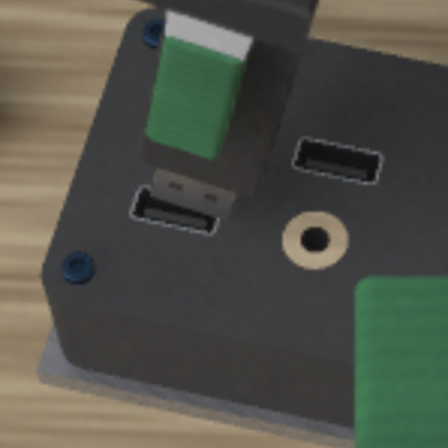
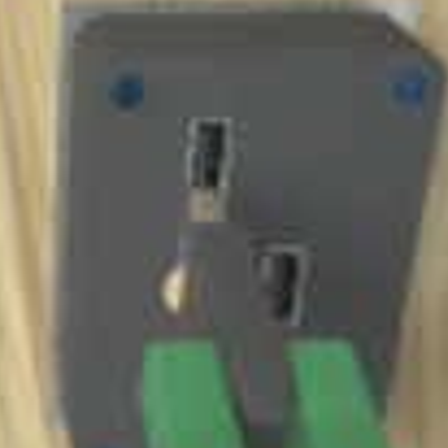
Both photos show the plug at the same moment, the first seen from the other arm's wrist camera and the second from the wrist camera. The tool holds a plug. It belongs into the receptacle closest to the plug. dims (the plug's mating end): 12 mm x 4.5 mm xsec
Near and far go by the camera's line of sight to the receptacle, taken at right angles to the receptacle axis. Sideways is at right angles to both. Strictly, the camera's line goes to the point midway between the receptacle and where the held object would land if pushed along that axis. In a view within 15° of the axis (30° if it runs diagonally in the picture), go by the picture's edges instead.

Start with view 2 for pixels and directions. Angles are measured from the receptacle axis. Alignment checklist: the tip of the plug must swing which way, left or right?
left
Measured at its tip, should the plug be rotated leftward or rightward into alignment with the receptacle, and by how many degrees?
Leftward, 6.4°
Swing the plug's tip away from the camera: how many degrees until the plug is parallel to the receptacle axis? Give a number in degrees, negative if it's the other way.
9.6
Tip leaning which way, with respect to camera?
Toward the camera.
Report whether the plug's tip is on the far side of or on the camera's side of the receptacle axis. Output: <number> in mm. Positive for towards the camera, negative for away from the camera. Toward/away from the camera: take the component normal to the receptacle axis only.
-2.2
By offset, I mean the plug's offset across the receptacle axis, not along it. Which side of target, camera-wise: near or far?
Far.
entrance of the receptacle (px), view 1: [176, 210]
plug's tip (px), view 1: [193, 196]
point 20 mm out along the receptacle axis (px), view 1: [165, 140]
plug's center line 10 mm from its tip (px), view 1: [201, 164]
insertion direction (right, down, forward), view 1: [-0.03, 0.44, 0.90]
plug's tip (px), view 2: [197, 221]
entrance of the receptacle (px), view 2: [208, 162]
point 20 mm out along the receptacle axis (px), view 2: [236, 213]
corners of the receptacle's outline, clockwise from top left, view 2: [195, 122], [229, 122], [221, 200], [188, 201]
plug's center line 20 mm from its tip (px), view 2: [220, 306]
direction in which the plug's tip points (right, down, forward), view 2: [-0.03, -0.67, 0.74]
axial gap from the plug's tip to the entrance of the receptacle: 12.1 mm
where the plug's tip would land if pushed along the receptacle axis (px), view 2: [182, 190]
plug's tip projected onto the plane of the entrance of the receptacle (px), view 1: [199, 237]
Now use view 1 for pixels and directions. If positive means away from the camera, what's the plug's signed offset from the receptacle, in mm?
-5.2 mm
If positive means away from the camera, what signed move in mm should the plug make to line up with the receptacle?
+5.2 mm
